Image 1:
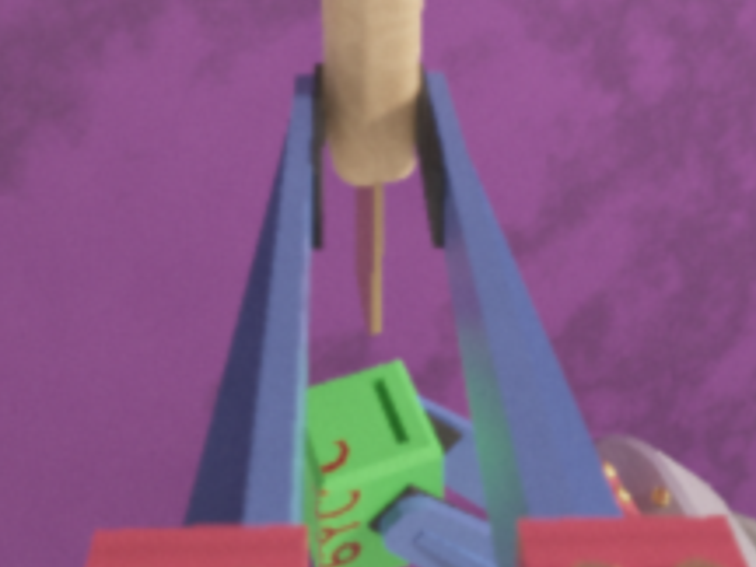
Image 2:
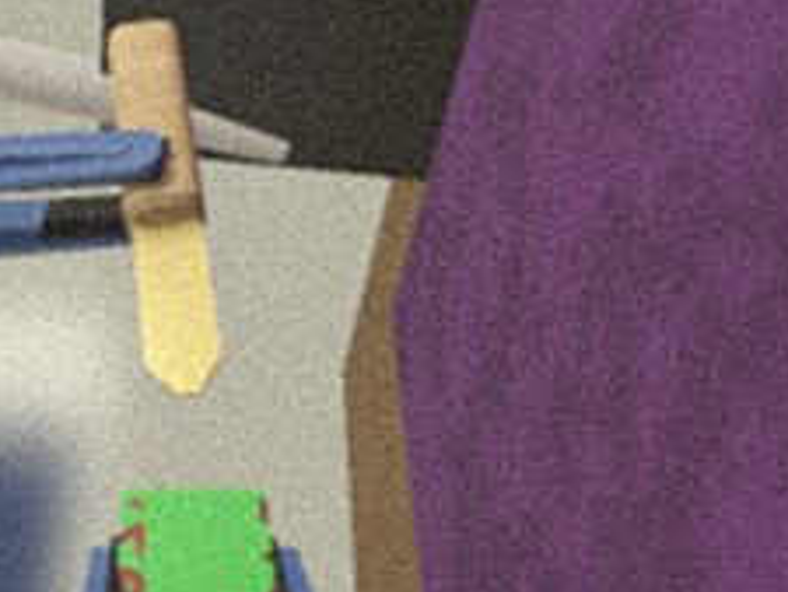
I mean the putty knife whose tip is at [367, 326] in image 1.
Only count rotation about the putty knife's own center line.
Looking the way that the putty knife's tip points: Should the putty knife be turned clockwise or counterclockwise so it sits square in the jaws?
clockwise
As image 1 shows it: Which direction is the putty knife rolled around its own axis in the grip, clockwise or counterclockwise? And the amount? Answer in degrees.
12° counterclockwise
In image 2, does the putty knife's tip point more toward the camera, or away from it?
toward
